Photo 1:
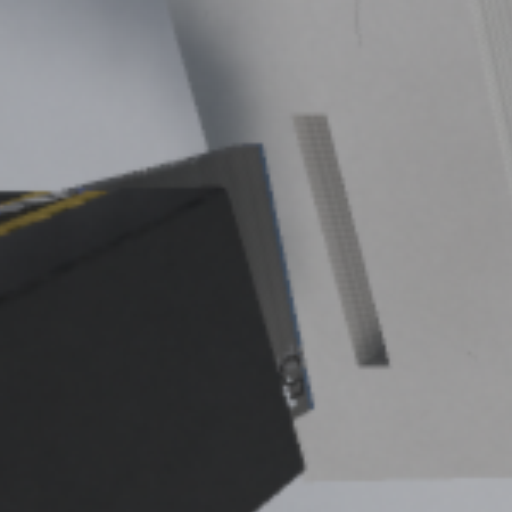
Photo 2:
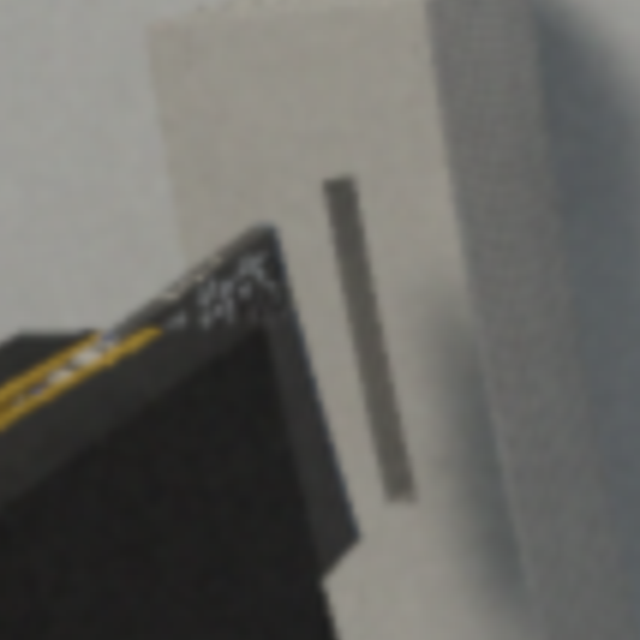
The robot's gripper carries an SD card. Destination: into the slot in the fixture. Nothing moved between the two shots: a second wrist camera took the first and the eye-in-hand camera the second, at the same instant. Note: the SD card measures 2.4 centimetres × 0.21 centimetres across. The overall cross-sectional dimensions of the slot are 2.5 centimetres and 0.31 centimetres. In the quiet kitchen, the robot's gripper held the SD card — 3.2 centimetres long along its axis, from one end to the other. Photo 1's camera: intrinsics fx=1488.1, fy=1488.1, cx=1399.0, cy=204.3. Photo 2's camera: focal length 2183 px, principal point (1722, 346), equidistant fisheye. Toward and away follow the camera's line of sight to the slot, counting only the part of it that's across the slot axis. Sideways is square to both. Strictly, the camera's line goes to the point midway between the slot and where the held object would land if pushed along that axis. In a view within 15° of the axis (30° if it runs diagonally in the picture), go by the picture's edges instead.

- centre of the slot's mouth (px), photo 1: (342, 244)
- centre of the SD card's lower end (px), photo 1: (278, 278)
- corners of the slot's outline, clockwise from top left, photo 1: (291, 115), (325, 114), (390, 366), (358, 367)
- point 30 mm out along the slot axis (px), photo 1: (79, 386)
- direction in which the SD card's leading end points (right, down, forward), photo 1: [-0.04, -0.23, 0.97]
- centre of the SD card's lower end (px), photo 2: (308, 385)
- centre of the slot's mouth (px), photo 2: (368, 344)
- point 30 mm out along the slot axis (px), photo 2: (133, 504)
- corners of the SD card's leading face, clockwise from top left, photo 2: (254, 224), (277, 223), (363, 538), (341, 537)
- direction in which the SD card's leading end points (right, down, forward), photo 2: [-0.02, -0.42, 0.91]
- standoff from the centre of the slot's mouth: 8.6 mm
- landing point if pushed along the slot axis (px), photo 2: (369, 345)
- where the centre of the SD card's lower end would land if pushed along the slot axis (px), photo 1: (342, 244)
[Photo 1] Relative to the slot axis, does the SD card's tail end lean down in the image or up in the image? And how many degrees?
5° up
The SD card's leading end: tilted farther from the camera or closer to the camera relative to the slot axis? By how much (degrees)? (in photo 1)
3° farther
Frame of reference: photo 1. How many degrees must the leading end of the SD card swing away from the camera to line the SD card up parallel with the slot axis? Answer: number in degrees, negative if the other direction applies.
-3
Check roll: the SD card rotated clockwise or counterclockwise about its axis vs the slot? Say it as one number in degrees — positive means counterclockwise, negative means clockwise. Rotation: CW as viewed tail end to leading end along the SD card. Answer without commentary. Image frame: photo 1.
0
